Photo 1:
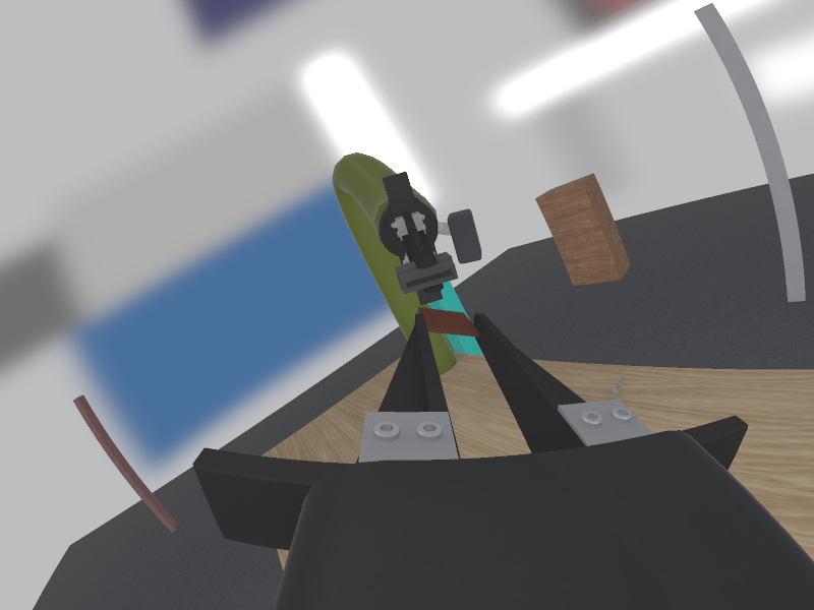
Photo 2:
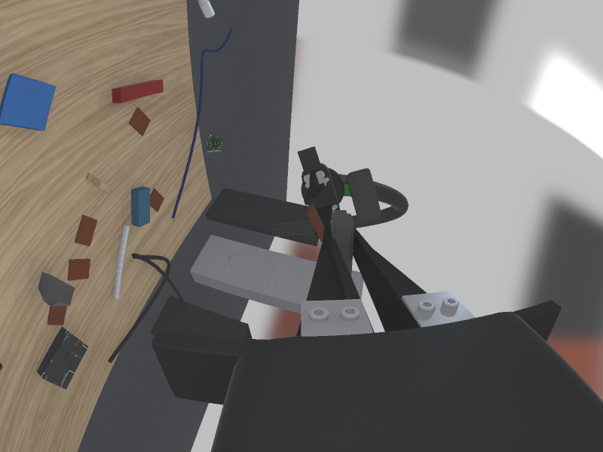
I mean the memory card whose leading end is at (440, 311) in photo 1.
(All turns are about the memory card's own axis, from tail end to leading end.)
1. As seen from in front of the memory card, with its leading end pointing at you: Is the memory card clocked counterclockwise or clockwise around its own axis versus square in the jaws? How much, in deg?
counterclockwise, 8 deg
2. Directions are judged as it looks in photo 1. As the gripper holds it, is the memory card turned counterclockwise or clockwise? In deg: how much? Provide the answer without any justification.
clockwise, 8 deg
